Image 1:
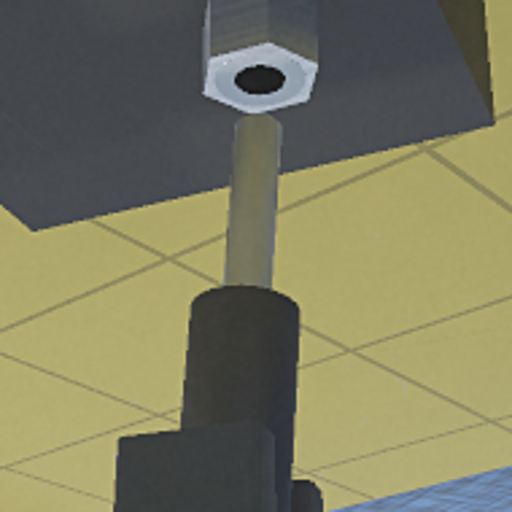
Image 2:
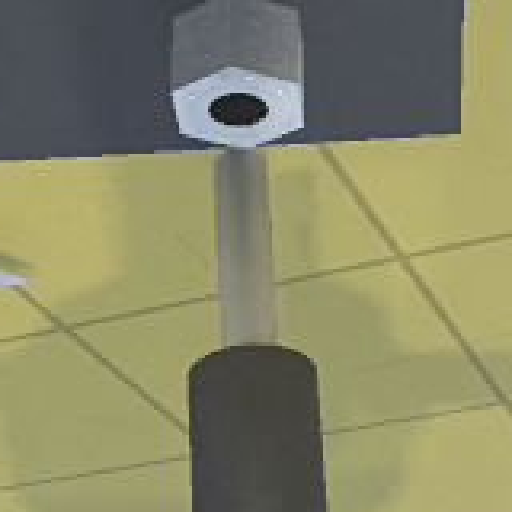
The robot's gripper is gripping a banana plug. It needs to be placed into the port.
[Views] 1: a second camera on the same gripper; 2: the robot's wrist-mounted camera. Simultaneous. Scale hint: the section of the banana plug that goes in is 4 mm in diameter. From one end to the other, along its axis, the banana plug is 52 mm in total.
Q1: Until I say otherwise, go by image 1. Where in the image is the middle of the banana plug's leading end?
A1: x=258, y=122

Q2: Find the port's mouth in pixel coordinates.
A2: x=260, y=79

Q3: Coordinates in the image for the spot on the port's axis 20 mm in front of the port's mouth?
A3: x=263, y=289

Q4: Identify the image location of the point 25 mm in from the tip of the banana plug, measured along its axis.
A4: x=239, y=391

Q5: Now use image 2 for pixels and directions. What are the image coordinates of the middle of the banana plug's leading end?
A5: x=239, y=158

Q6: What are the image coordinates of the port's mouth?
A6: x=238, y=109

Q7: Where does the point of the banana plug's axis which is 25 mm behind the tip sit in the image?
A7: x=257, y=469

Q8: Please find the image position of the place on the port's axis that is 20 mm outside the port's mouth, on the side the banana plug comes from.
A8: x=238, y=355

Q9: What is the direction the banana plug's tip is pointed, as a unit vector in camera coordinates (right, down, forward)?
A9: [-0.05, -0.90, 0.42]

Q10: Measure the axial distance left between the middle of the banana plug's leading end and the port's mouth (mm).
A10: 4.3 mm

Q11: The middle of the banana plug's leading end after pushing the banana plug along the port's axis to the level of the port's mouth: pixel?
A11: x=239, y=108

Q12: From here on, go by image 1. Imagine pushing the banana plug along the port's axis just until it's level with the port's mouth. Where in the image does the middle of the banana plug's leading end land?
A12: x=258, y=79

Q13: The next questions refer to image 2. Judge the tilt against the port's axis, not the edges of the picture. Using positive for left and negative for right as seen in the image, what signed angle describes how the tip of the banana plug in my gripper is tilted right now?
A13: 3°

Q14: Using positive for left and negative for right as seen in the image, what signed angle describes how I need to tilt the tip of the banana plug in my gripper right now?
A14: -3°

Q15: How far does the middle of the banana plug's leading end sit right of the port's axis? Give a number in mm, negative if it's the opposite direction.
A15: +0.1

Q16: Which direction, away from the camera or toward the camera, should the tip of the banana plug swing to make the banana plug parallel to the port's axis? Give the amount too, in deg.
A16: Toward, 4°

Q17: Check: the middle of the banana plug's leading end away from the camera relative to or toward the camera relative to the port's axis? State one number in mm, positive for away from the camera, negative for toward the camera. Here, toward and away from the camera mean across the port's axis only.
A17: -0.2
